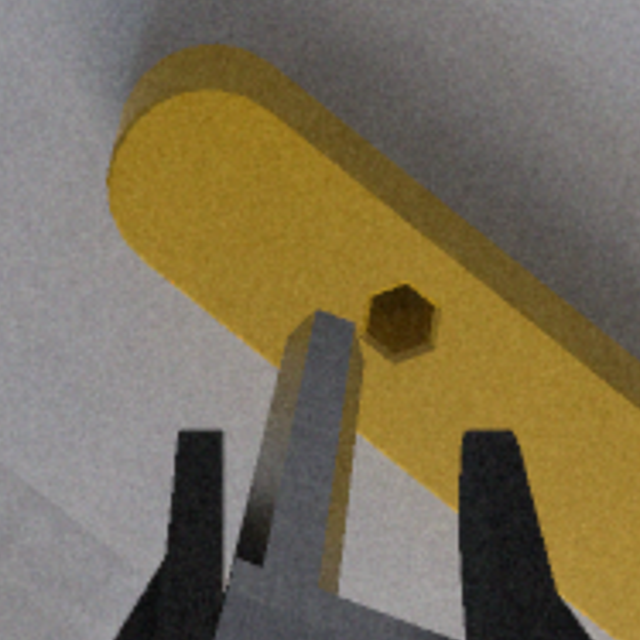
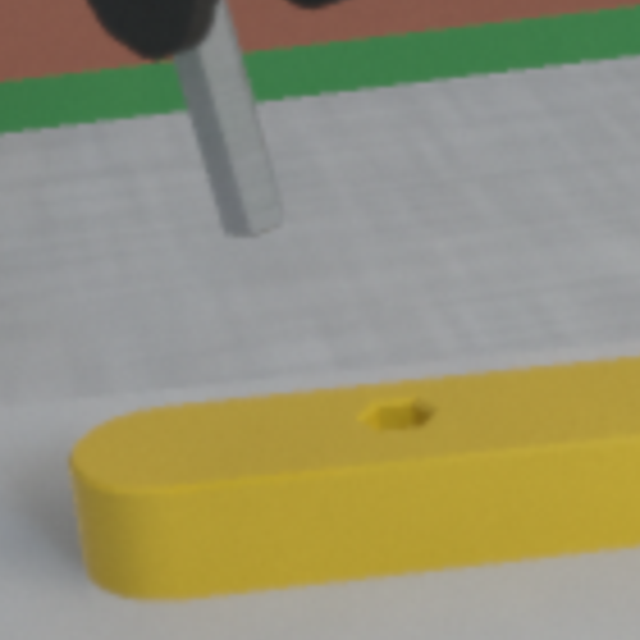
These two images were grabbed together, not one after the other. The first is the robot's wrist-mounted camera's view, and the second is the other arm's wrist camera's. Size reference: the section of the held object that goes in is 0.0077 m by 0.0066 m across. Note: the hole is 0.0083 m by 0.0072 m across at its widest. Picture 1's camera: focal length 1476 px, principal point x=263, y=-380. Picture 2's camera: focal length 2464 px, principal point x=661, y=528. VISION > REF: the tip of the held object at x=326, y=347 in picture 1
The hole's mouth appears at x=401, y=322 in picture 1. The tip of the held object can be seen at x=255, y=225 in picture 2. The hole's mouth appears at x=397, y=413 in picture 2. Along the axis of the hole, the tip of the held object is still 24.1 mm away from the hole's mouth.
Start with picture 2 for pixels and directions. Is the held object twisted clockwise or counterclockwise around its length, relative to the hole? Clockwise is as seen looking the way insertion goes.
counterclockwise
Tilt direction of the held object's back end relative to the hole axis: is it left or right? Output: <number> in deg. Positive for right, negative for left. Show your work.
Tip at x=255, y=225
20 mm back along its center line: x=207, y=56
If it were straight, that would be at x=235, y=52
The difference has a component of 28.4 px left
At about 9.35 px/mm, that's 28.4 / 9.35 = 3.0 mm
Its back end leans asin(3.0 / 20) = 9° that way, so its tip points right
Answer: -9
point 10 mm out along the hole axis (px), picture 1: x=410, y=370
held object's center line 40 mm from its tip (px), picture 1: x=281, y=597
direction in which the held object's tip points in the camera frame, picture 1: [0.12, 0.06, 0.99]
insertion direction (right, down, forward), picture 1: [0.00, -0.04, 1.00]
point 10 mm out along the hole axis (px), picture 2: x=389, y=335
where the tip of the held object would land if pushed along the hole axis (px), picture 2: x=278, y=419
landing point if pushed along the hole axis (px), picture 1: x=317, y=233
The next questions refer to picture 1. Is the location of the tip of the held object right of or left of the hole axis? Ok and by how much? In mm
left, 8.0 mm
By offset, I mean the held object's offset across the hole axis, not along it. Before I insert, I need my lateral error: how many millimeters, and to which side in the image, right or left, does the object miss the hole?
8.0 mm, left
